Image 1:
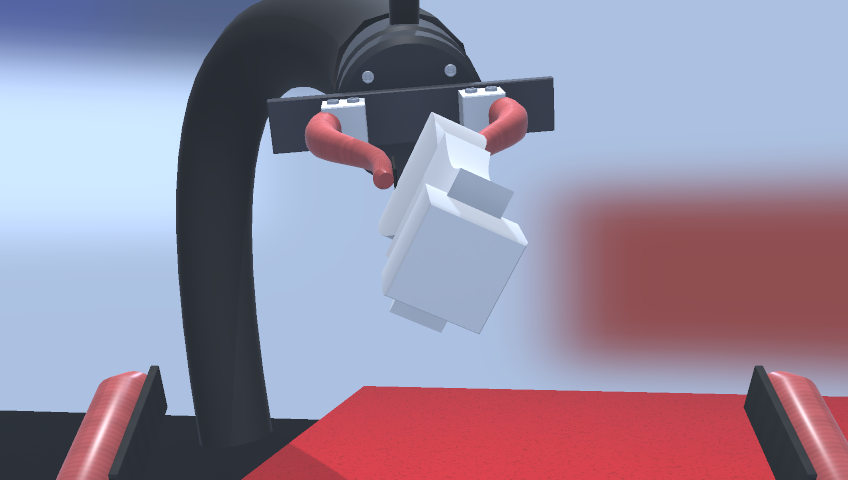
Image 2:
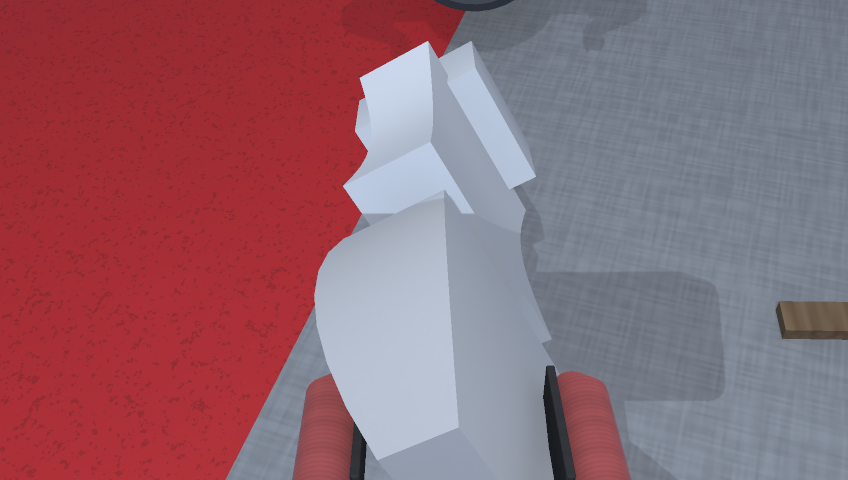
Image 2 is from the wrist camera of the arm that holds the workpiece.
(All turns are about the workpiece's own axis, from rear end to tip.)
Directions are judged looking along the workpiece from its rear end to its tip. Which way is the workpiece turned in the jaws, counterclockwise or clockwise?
counterclockwise
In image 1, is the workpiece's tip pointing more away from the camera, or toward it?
toward
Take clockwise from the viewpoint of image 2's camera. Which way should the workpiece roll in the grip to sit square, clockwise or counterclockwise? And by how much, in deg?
29° clockwise
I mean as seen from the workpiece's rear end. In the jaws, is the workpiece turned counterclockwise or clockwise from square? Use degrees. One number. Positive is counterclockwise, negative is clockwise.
+29
